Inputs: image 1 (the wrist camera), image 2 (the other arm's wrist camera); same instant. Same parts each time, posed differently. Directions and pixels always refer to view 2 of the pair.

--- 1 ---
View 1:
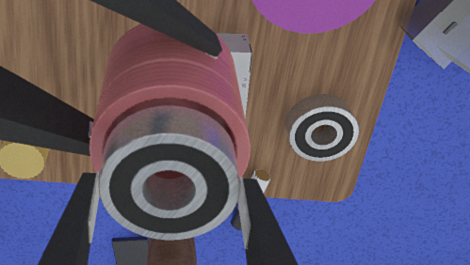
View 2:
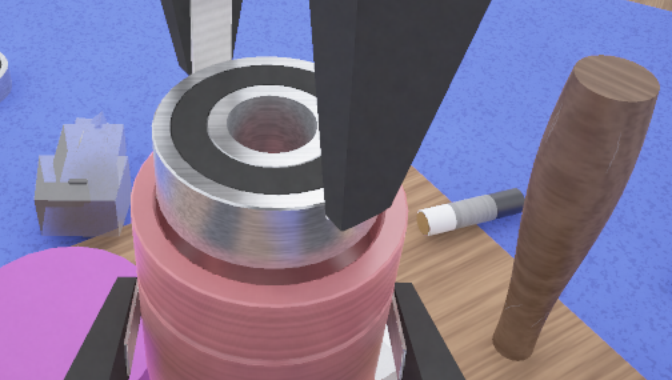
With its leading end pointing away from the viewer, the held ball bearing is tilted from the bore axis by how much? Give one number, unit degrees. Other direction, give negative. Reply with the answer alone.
0
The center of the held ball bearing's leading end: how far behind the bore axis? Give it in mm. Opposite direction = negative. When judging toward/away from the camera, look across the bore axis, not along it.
-0.2
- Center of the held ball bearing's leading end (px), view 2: [269, 180]
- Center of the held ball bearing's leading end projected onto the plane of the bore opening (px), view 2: [268, 194]

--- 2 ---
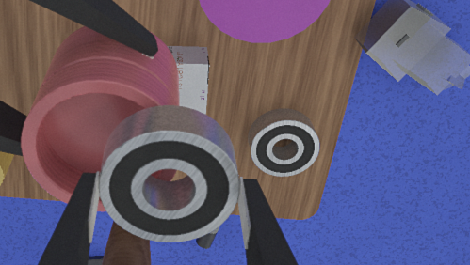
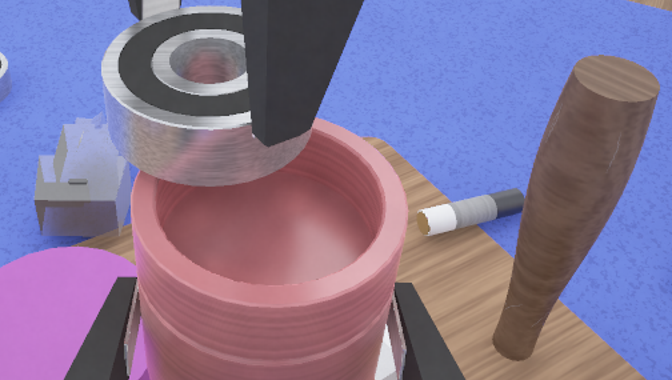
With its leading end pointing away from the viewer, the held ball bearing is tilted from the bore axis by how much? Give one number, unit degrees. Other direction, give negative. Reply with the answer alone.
0
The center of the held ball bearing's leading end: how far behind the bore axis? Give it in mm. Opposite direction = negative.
17.3
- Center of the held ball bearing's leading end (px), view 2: [210, 115]
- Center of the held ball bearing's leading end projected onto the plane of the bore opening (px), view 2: [211, 129]

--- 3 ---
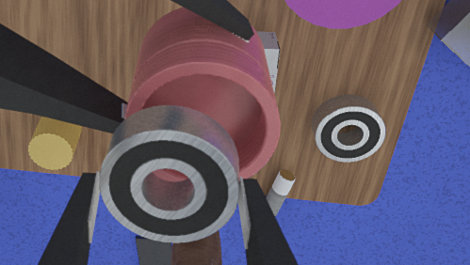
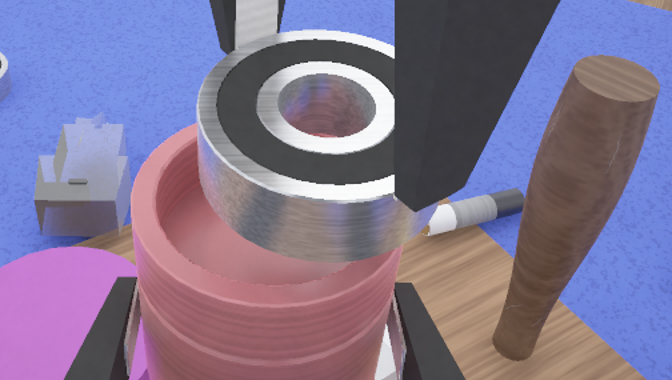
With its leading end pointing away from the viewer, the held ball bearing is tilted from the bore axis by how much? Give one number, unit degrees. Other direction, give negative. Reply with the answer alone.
3
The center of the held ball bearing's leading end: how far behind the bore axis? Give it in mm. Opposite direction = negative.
-4.3
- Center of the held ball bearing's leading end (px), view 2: [319, 164]
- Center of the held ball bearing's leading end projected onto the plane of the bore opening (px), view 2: [314, 215]

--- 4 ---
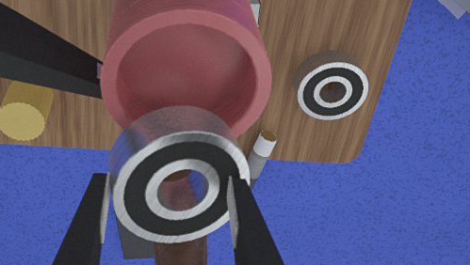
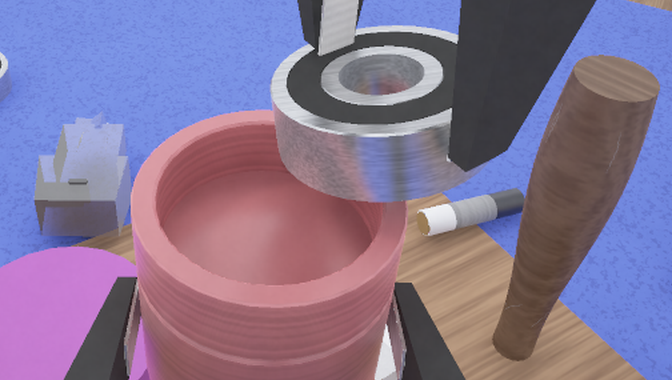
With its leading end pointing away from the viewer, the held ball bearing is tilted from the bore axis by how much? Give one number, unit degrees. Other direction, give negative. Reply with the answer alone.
-6
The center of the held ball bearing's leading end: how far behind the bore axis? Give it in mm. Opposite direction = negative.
13.2
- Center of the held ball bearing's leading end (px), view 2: [384, 135]
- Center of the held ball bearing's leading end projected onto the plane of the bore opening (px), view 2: [381, 156]
